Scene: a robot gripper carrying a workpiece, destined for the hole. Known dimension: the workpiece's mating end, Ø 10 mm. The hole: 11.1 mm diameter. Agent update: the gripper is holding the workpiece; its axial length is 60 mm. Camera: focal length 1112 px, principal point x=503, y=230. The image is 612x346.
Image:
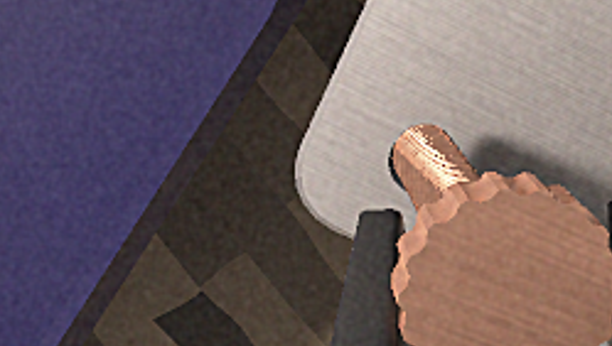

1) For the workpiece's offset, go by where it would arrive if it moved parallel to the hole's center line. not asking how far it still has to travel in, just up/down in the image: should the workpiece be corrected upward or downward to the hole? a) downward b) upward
a
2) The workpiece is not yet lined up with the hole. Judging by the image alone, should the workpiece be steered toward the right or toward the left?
Toward the left
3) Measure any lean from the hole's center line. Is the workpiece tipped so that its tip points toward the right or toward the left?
Its tip points toward the left.
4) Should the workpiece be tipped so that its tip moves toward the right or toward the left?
Its tip should move toward the right.
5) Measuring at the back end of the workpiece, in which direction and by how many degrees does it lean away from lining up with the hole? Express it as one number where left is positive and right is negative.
-12°
